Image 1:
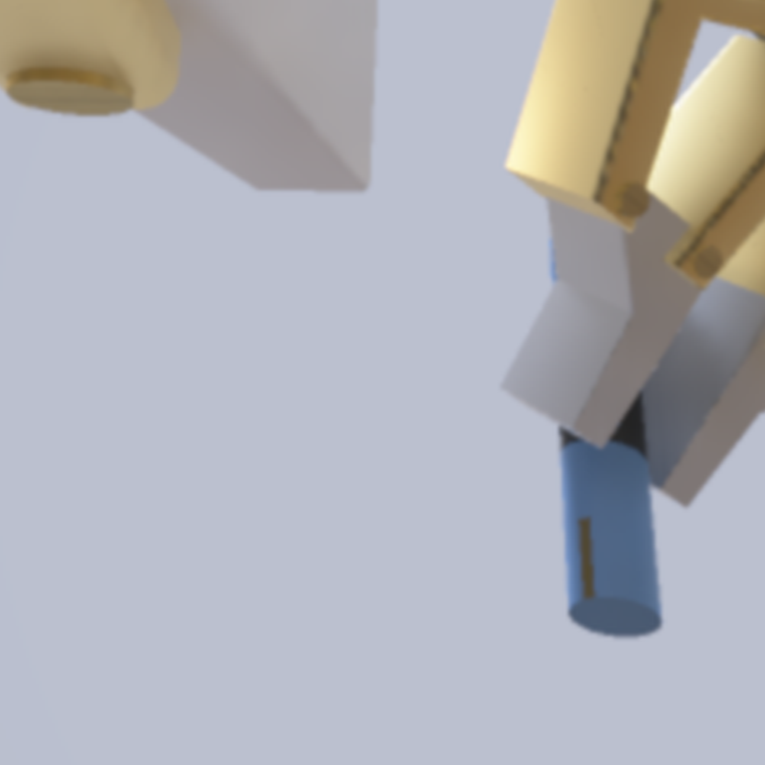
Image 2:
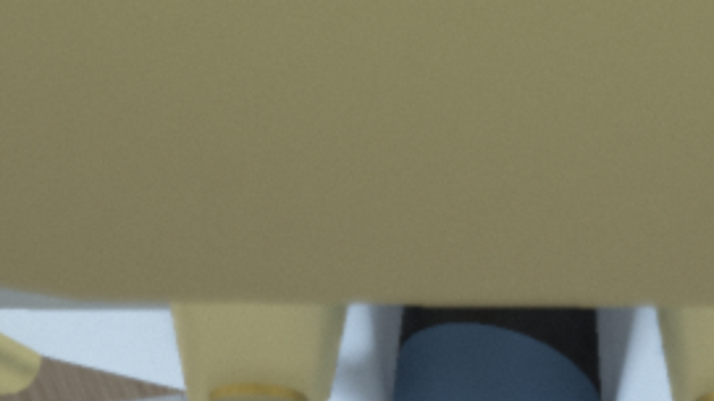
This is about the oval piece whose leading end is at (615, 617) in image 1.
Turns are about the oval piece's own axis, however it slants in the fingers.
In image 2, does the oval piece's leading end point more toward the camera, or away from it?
away
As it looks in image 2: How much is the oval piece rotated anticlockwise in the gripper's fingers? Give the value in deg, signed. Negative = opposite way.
-24
